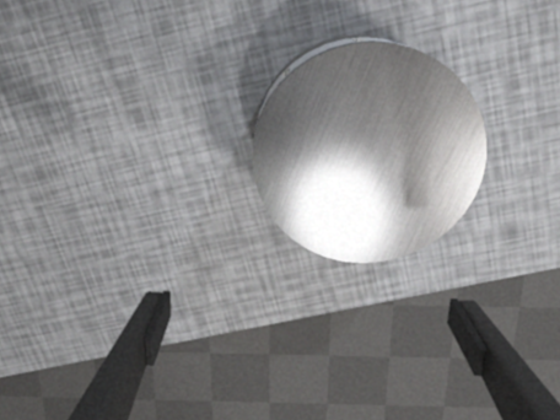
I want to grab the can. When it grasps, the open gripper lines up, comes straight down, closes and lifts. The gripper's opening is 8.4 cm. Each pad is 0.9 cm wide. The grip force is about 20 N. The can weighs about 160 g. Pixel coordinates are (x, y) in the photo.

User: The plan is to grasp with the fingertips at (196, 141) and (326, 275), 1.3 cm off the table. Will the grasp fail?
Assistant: Yes
